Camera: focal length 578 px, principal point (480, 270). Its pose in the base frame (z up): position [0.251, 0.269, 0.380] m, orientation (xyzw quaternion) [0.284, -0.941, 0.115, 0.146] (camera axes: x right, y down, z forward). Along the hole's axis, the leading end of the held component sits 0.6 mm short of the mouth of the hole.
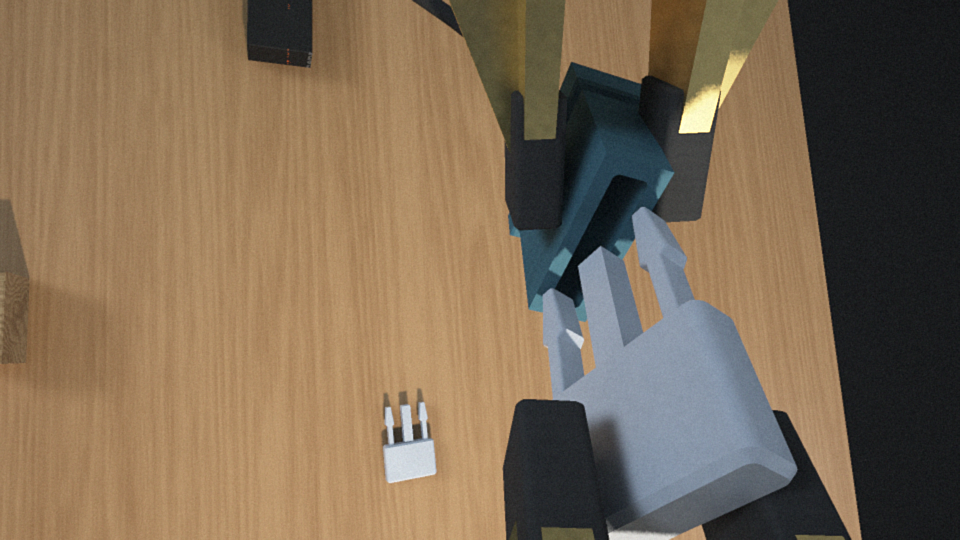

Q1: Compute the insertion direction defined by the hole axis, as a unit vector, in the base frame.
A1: [0.21, -0.74, -0.64]

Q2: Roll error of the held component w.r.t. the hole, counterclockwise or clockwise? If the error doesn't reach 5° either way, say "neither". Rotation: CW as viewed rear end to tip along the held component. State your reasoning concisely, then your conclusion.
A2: Across its tip, its midline runs from (552, 302) to (655, 214)
Matched to the hole, that would run from (571, 309) to (634, 204)
So it's rolled about 19° clockwise
Final answer: Clockwise

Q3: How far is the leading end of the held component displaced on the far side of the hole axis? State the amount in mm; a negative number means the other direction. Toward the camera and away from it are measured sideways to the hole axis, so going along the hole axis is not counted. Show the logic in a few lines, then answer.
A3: Tip at (600, 261), hole at (594, 247)
Gap along the axis ≈ 0.6 mm
Pushed straight in, it lands at (599, 258)
Its miss has a component of 12.4 px to the far side
Scale that way ≈ 5.03 px/mm
Offset = 12.4 / 5.03 = 2.5 mm
Final answer: +2.5

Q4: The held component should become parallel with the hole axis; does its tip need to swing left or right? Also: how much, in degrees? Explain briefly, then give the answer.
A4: Tip at (600, 261)
30 mm back along its center line: (638, 430)
If it were straight, that would be at (646, 425)
The difference has a component of 9.8 px left
At about 8.94 px/mm, that's 9.8 / 8.94 = 1.1 mm
Its rear end leans asin(1.1 / 30) = 2° that way, so its tip points right
Final answer: Left, 2°

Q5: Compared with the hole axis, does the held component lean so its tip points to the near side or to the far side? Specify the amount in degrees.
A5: Near side, 1°

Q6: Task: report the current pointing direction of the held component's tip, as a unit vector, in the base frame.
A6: [0.21, -0.77, -0.61]

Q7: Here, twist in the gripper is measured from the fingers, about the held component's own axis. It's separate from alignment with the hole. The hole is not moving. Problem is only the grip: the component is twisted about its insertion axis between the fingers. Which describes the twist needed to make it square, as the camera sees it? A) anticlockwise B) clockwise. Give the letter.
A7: A

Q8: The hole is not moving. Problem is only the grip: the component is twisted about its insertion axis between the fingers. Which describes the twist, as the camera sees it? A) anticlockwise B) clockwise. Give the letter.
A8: B

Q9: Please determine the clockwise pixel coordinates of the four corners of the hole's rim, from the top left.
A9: (615, 173), (650, 182), (577, 309), (547, 302)

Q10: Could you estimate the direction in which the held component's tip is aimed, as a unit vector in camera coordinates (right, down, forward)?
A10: [0.01, -0.66, 0.75]
